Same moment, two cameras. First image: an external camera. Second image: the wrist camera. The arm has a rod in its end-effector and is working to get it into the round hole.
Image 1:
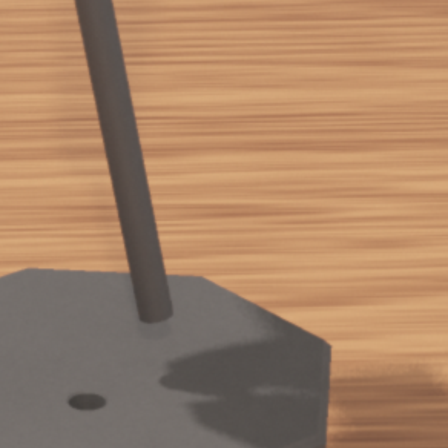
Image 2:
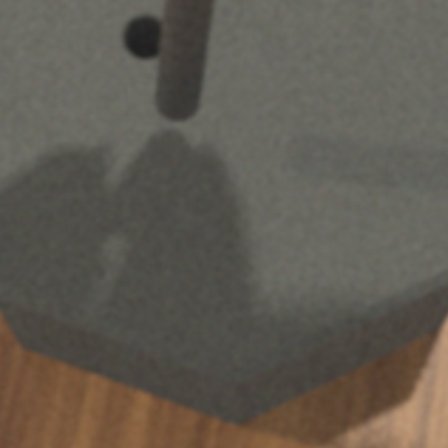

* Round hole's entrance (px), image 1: (87, 400)
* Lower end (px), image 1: (156, 315)
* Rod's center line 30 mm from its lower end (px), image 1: (106, 66)
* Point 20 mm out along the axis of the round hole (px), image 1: (85, 240)
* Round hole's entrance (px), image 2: (146, 36)
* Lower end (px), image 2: (177, 101)
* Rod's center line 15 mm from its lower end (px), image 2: (187, 17)
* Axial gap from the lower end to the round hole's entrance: 8.2 mm
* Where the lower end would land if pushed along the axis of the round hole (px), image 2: (180, 127)
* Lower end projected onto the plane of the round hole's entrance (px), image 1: (155, 378)

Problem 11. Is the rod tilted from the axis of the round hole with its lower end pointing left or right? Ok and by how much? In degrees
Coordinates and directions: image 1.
Right, 11°

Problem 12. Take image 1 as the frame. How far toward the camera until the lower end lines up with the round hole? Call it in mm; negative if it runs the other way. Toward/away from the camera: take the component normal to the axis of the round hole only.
5.2

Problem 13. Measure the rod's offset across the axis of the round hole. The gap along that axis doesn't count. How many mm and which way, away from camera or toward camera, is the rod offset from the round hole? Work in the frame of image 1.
5.2 mm away from the camera.

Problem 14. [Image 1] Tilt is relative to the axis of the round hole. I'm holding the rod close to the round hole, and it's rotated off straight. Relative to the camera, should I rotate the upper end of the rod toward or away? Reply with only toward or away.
toward

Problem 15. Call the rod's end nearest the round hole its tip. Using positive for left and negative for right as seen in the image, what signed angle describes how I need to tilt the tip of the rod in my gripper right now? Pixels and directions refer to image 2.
-6°

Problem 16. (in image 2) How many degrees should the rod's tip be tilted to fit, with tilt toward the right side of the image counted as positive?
6°
